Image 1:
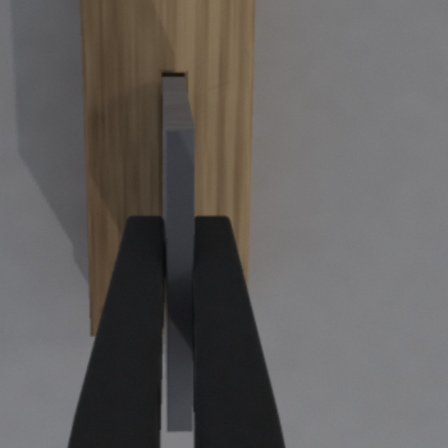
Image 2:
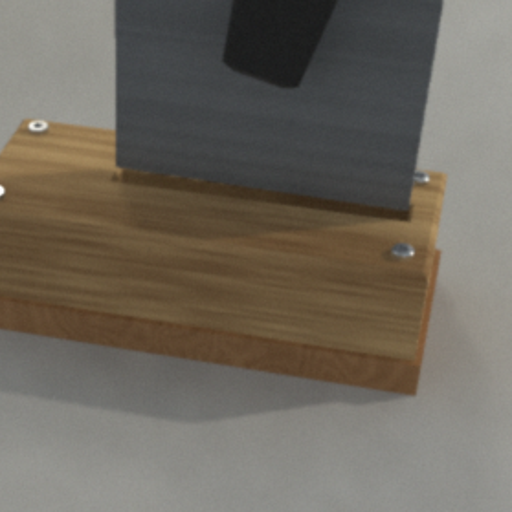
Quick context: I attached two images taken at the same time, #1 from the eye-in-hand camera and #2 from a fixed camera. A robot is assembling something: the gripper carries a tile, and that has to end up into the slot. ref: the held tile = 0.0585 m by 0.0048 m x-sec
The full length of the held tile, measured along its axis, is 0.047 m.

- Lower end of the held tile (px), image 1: (173, 203)
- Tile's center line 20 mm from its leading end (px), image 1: (175, 235)
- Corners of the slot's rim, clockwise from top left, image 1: (161, 72), (184, 72), (183, 316), (162, 316)
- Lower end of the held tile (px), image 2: (261, 183)
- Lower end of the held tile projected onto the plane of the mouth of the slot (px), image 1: (173, 200)
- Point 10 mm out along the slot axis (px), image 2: (262, 147)
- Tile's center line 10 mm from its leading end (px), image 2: (265, 137)
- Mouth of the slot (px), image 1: (173, 199)
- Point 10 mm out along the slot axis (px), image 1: (172, 214)
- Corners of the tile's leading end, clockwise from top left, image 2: (122, 156), (411, 199), (408, 211), (116, 167)
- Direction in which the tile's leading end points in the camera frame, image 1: [-0.03, -0.31, 0.95]
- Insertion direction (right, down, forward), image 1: [0.01, -0.30, 0.95]
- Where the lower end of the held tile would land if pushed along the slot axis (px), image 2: (261, 192)
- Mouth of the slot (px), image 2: (260, 192)
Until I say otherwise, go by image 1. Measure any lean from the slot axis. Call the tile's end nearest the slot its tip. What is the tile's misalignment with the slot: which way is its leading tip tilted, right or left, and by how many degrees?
Left, 2.1 degrees
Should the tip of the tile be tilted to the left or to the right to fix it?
The tip should be tilted to the right.
